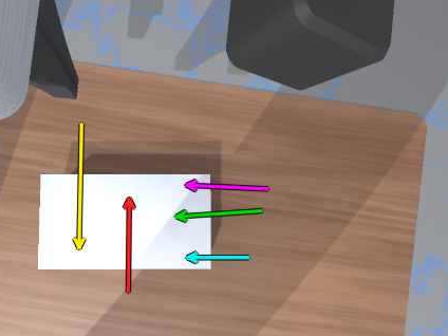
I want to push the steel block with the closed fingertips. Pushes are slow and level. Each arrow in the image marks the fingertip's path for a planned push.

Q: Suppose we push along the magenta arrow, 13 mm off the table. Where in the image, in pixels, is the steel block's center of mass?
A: (130, 221)

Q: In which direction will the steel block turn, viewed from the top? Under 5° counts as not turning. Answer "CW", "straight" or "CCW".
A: CCW
